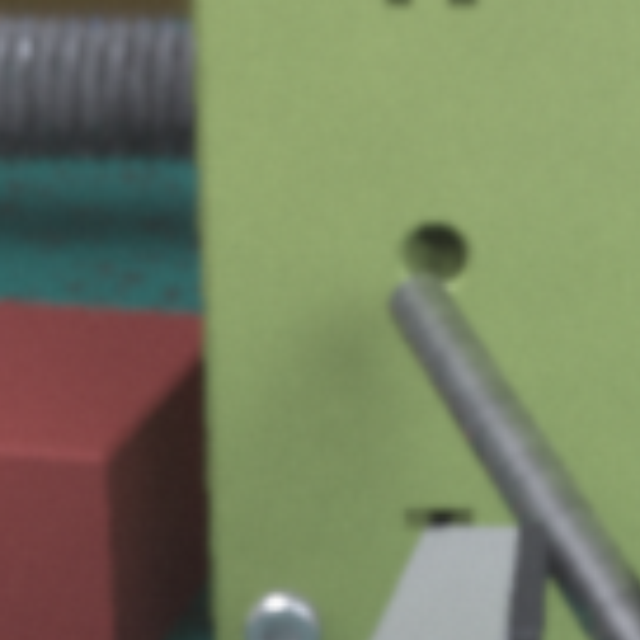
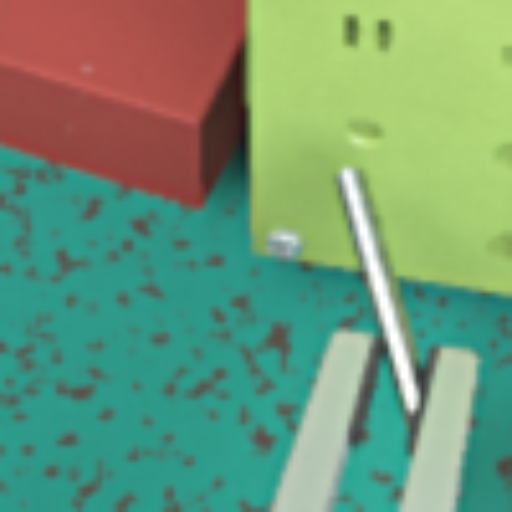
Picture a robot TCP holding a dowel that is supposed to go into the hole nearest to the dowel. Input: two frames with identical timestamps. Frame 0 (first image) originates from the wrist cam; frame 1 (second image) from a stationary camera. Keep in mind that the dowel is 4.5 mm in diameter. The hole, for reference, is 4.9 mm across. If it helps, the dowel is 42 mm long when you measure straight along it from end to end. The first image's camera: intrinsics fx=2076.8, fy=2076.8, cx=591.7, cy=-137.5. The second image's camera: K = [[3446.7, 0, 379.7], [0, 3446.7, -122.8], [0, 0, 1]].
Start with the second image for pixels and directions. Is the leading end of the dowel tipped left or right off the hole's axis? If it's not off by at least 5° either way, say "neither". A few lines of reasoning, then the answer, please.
Leading end at (350, 175)
30 mm back along its center line: (405, 366)
If it were straight, that would be at (309, 342)
The difference has a component of 99.6 px right
At about 7.08 px/mm, that's 99.6 / 7.08 = 14.1 mm
Its tail end leans asin(14.1 / 30) = 28° that way, so its leading end points left
Answer: left
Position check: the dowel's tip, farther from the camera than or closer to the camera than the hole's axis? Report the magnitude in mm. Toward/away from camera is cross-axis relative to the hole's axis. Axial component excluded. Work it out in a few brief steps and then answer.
The second image: leading end at (350, 175), hole at (364, 133)
The first image: leading end at (416, 300), hole at (434, 258)
Let g be the gap along the axis, d the offset away from the second image's camera, and s the offset to the right in the second image
s ≈ -0.6 mm
In the second image it looks 6.5 mm out along the axis: 0.79 g + 0.61 d = 6.5
In the first image it looks 3.1 mm out along the axis: 0.35 g + 0.93 d - 0.07 s = 3.1
Solving: g = 8.0 mm, d = 0.3 mm
Answer: 0.3 mm farther
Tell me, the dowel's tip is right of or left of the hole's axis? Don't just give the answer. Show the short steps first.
Leading end at (350, 175), hole at (364, 133)
Gap along the axis ≈ 8.0 mm
Pushed straight in, it lands at (360, 133)
Its miss has a component of 4.3 px left
Scale that way ≈ 6.78 px/mm
Offset = 4.3 / 6.78 = 0.6 mm
Answer: left
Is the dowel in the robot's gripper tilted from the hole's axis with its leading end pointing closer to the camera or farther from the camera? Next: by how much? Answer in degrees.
14° closer
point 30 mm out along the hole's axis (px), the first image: (398, 432)
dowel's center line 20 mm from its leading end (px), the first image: (533, 483)
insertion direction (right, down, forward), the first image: [0.00, -0.17, 0.99]
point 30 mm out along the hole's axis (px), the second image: (325, 296)
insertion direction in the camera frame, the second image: [0.18, -0.72, 0.67]
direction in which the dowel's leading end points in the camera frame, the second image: [-0.27, -0.87, 0.42]
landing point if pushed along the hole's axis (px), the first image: (425, 260)
